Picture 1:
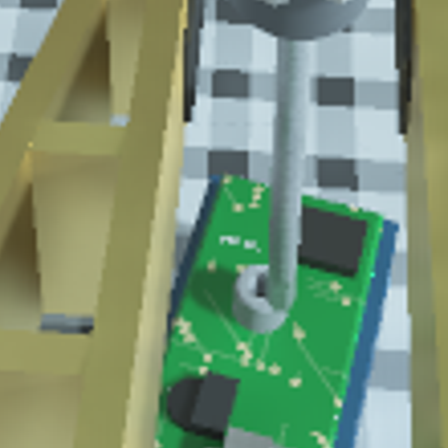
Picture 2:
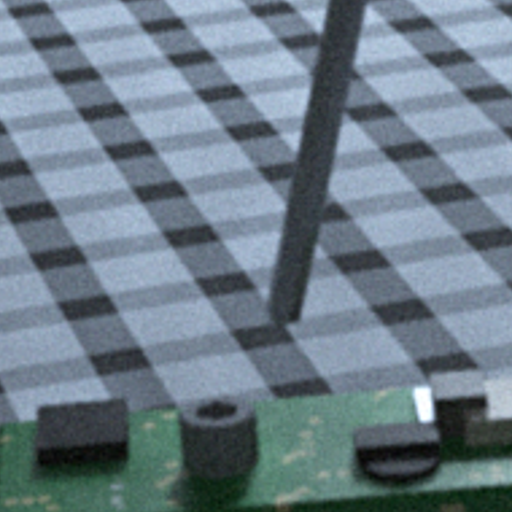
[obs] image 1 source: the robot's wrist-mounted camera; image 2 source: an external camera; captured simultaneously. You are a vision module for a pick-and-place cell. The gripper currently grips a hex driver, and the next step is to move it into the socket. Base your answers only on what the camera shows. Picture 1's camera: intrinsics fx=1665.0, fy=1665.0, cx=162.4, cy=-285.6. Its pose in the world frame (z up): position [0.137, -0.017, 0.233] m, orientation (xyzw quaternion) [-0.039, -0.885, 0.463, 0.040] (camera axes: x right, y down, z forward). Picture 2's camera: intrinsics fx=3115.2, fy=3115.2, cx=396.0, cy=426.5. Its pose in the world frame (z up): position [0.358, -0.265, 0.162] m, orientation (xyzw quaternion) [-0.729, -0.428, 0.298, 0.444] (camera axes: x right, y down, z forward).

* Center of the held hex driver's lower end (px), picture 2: (282, 318)
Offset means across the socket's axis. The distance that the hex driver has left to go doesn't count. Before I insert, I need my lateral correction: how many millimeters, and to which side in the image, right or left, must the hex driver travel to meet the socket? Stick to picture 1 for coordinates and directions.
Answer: 2.6 mm, left
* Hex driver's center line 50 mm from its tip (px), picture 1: (290, 125)
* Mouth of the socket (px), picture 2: (216, 411)
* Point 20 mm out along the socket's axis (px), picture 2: (200, 221)
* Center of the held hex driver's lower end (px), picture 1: (280, 300)
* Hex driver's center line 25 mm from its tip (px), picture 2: (331, 79)
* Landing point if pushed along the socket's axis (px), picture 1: (276, 335)
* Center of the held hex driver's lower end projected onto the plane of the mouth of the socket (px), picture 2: (287, 389)
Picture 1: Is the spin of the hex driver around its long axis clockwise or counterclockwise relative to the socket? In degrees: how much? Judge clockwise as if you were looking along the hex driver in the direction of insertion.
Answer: Hard to tell from this view: somewhere between 17° clockwise and 19° counterclockwise. I'd look again from closer, or from another side.
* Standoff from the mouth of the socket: 7.7 mm
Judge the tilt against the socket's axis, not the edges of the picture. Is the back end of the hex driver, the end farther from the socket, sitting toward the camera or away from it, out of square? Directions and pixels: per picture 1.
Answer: Toward the camera
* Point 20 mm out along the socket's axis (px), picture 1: (272, 191)
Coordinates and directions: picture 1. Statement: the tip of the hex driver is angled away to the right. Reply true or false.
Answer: true
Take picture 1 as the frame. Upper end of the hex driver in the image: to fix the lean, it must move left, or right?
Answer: right
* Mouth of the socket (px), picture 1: (262, 285)
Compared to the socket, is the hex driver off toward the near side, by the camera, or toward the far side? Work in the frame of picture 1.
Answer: Toward the near side, 7.6 mm.
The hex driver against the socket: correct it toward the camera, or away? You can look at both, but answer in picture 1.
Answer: away
